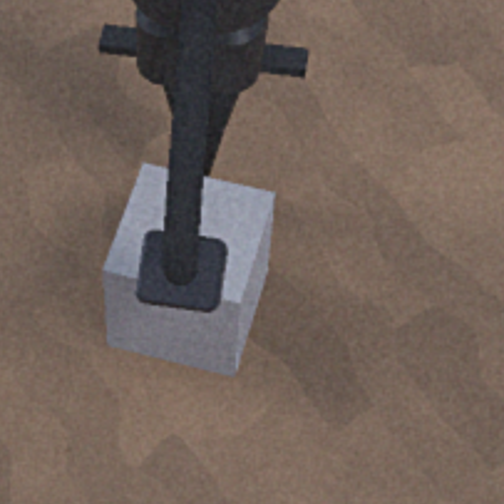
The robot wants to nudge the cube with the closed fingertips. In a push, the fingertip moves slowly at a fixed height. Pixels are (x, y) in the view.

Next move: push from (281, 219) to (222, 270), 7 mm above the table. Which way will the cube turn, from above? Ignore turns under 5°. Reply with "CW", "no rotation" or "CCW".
no rotation
